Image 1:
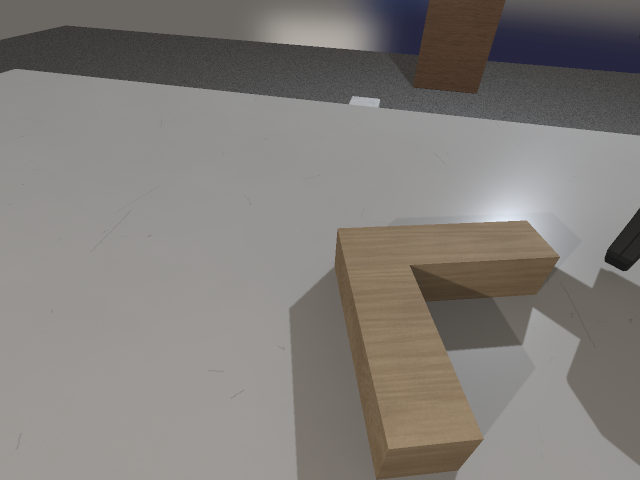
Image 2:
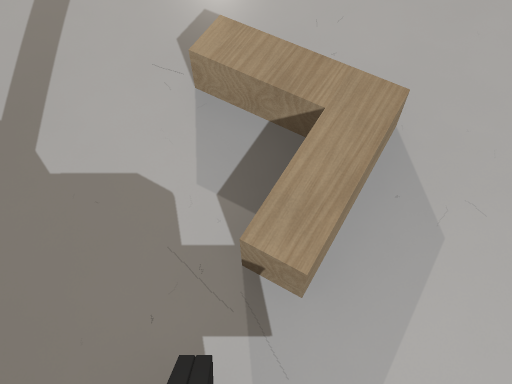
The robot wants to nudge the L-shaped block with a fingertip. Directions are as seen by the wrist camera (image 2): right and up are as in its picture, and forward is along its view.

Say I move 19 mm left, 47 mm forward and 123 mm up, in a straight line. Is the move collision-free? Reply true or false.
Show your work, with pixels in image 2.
Path of the gripper's tip: [197, 377] to [164, 31]
Height above the table: 8 mm to 30 mm
Nothing is in the way.
Answer: true

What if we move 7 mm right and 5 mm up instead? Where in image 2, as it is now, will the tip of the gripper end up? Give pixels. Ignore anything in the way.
[219, 359]
